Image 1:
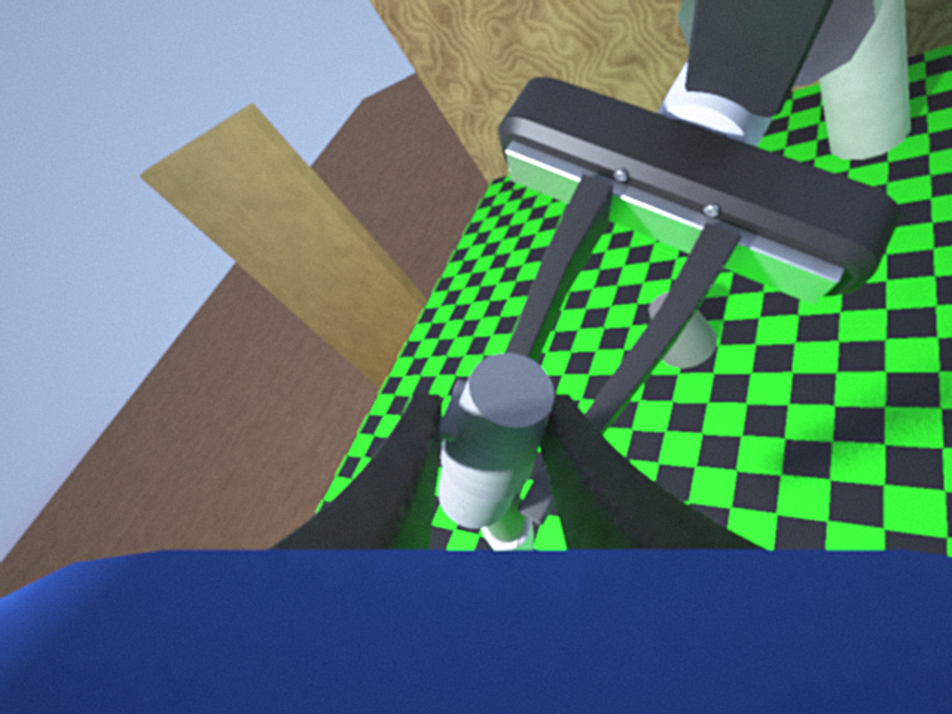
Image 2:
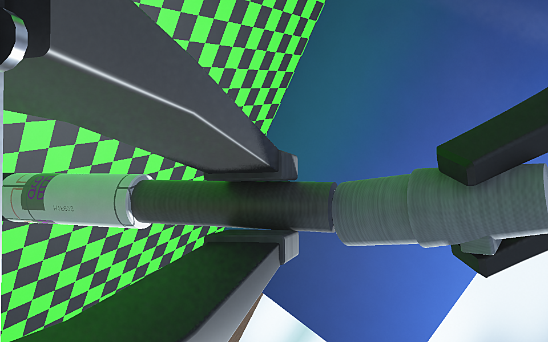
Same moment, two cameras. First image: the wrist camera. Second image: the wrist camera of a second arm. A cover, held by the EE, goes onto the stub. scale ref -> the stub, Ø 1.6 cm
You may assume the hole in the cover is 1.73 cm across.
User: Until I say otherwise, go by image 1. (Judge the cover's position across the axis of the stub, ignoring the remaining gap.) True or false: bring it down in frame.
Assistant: False
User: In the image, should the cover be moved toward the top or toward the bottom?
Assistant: Top
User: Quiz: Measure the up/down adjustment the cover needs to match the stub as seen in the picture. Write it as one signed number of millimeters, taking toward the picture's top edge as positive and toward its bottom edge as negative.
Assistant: +2.9 mm
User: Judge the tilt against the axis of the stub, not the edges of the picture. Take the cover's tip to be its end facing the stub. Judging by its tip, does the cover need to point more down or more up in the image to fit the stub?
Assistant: up
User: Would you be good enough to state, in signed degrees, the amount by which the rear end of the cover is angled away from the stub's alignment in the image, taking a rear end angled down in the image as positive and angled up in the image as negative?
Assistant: -9°
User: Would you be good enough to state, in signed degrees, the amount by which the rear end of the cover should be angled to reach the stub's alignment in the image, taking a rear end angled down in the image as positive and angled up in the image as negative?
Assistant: +9°
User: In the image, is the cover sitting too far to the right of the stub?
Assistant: No
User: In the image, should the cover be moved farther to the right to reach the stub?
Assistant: Yes
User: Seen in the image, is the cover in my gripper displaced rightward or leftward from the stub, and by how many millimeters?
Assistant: Leftward, 4.4 mm
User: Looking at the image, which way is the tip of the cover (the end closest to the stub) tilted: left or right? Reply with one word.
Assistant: left
